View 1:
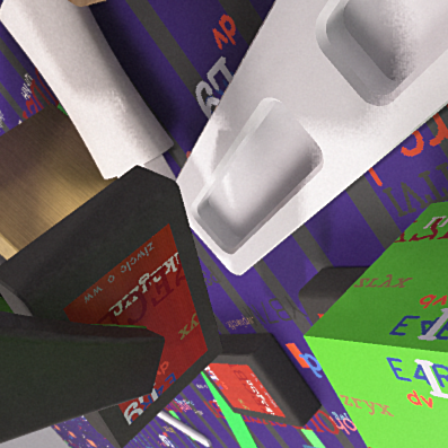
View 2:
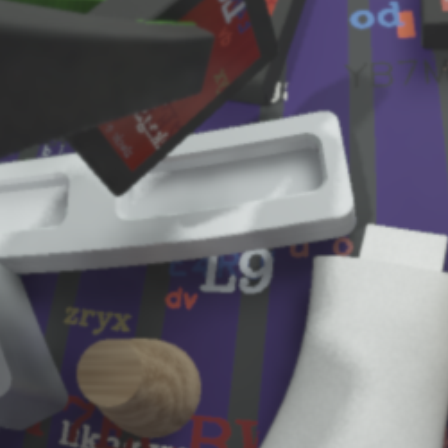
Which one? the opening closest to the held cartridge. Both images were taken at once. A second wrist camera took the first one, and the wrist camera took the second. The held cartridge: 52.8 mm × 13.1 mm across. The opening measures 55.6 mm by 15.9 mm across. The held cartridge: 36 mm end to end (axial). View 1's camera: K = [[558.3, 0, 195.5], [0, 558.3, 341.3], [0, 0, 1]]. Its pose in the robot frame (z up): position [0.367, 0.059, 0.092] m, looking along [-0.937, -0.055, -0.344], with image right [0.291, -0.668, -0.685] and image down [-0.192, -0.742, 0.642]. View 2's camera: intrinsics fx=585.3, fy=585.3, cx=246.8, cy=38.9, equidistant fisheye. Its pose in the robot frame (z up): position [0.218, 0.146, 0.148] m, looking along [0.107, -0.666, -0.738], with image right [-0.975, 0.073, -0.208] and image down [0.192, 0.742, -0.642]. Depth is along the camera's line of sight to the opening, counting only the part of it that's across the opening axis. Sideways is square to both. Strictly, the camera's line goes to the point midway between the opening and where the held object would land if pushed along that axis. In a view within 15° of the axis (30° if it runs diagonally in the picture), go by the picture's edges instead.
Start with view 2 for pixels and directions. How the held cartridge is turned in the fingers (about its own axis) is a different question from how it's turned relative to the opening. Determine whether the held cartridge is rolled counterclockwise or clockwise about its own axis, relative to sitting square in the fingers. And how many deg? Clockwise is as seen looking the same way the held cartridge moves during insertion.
clockwise, 6°
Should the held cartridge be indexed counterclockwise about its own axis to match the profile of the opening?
no
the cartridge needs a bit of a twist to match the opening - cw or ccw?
cw
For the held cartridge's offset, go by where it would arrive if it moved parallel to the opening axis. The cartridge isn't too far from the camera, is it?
Yes, it is.
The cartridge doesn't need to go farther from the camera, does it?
No, it doesn't.
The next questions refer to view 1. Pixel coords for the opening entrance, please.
(245, 190)
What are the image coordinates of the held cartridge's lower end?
(185, 269)
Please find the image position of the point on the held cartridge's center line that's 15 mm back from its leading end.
(138, 310)
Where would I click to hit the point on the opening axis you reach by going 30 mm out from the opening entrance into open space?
(158, 263)
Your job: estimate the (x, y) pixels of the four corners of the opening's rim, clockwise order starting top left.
(271, 96), (324, 158), (227, 253), (191, 212)
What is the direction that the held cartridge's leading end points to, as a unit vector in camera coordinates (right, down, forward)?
[0.69, -0.64, 0.34]
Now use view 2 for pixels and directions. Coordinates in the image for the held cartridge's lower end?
(186, 109)
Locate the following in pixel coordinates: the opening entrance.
(216, 177)
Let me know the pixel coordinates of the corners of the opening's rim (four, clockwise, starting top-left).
(121, 167), (316, 134), (324, 186), (119, 217)
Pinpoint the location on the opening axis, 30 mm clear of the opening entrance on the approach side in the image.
(183, 117)
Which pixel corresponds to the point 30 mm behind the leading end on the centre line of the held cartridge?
(143, 25)
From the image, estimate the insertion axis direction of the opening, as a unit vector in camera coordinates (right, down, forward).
[0.21, 0.64, 0.74]
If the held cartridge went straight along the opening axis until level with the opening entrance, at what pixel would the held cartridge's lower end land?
(214, 161)
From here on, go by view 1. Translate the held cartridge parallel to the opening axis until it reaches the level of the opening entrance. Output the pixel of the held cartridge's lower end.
(259, 205)
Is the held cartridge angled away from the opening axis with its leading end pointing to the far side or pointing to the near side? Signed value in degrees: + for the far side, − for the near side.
0
